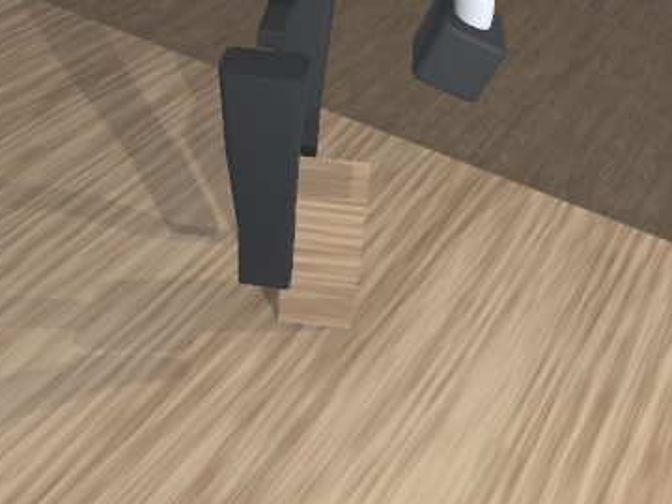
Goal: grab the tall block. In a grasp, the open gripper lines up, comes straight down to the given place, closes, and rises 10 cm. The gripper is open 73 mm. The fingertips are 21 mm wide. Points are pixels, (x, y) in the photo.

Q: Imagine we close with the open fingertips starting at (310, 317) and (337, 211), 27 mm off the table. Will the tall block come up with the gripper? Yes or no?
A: Yes
